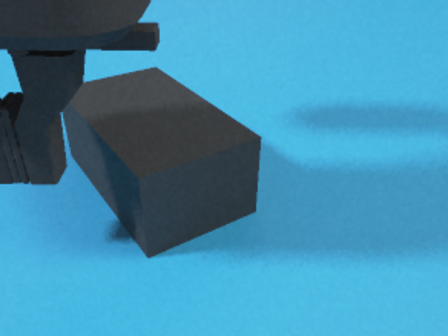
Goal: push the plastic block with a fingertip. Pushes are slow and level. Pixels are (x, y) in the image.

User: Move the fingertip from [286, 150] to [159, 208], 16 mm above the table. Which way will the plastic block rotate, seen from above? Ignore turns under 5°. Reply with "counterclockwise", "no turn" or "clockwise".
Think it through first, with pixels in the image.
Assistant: In the image, it goes mostly left.
The center of mass is at [152, 147]. Projected to the push's height, it's at [153, 152].
The push's line passes below the center of mass.
Pushing left, below the center of mass, turns it clockwise.
Answer: clockwise
